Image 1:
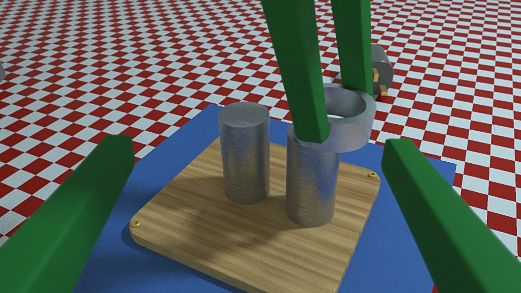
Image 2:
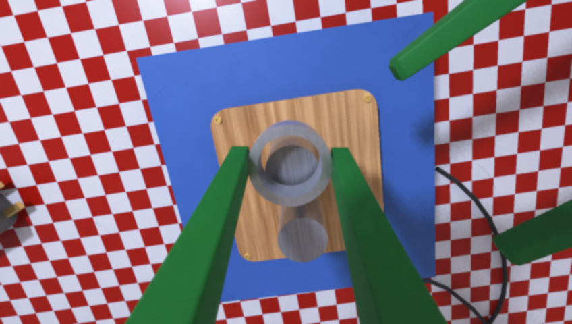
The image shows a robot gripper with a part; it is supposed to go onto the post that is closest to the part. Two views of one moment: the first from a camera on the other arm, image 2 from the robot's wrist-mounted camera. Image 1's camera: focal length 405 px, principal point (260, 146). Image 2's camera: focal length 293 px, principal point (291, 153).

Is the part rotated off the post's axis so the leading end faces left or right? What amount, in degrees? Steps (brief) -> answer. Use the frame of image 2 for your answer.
Leading end at (290, 158)
10 mm back along its center line: (289, 164)
If it were straight, that would be at (290, 165)
The difference has a component of 0.2 px left
At about 2.52 px/mm, that's 0.2 / 2.52 = 0.1 mm
Its rear end leans asin(0.1 / 10) = 1° that way, so its leading end points right
So: 1° right
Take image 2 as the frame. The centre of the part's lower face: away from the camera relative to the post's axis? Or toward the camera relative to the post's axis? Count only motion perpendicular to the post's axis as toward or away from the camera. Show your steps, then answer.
Image 2: leading end at (290, 158), post at (292, 171)
Image 1: leading end at (330, 130), post at (314, 131)
Let g be the gap along the axis, d the offset away from image 2's camera, and s the offset to the right in image 2
s ≈ -0.9 mm
In image 2 it looks -5.7 mm out along the axis: 0.34 g + 0.94 d + 0.01 s = -5.7
In image 1 it looks 1.0 mm out along the axis: 0.84 g + 0.25 d - 0.48 s = 1.0
Solving: g = 2.8 mm, d = -7.1 mm
So: toward
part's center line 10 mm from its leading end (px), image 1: (333, 109)
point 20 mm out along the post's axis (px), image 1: (317, 89)
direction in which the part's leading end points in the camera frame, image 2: [0.01, -0.23, 0.97]
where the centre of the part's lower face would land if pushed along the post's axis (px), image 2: (290, 156)
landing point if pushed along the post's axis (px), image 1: (330, 135)
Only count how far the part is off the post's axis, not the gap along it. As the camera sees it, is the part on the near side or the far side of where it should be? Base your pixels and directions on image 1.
the near side
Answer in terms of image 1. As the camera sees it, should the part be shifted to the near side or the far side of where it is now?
the far side
